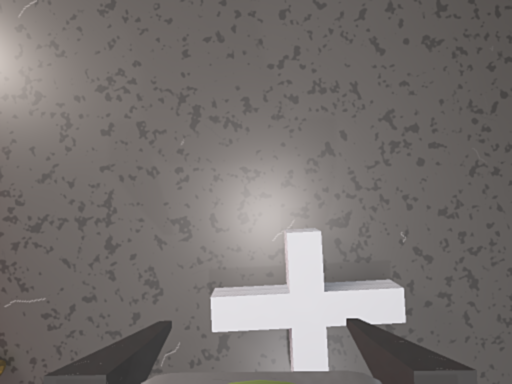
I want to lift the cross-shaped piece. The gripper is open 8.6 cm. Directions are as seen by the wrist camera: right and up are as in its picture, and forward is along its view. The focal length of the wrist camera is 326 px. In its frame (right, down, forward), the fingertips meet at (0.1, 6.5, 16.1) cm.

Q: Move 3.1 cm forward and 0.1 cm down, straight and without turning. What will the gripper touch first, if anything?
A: Nothing

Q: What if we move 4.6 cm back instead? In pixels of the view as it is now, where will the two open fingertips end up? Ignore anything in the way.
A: (138, 377) and (382, 373)

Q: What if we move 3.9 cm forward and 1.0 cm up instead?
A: (188, 281) and (328, 279)
